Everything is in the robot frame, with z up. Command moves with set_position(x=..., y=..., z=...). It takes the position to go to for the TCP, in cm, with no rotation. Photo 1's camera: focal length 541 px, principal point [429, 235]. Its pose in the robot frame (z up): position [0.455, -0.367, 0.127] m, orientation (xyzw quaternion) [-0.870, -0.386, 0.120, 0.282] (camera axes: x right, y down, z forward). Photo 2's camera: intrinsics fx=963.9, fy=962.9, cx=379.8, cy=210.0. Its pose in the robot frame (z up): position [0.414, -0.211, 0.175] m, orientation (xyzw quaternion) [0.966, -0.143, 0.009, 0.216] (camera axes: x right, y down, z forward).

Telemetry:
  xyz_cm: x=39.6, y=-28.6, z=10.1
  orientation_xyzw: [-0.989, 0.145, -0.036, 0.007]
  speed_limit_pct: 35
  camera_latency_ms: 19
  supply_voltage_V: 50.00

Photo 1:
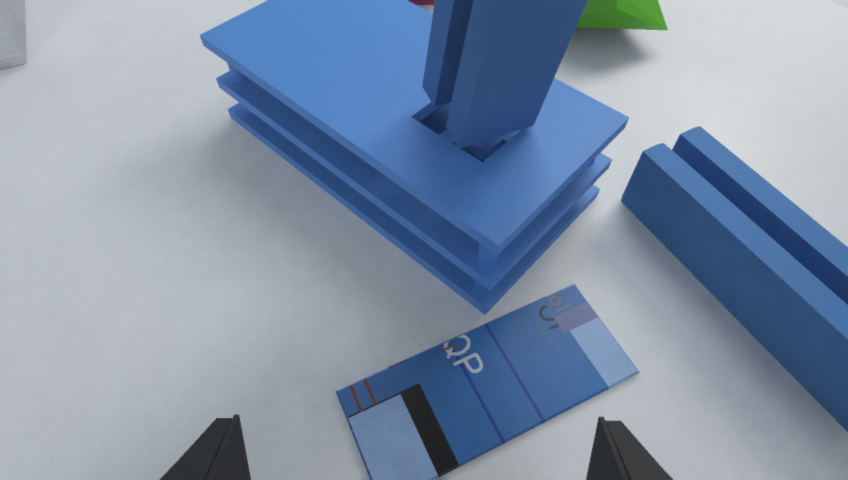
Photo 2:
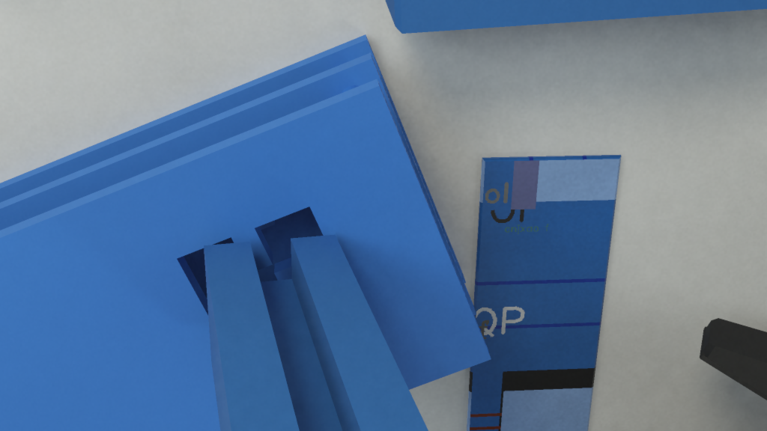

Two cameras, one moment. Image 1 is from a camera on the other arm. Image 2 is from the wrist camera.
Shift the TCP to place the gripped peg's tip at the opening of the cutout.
set_position(x=39.6, y=-28.6, z=9.9)
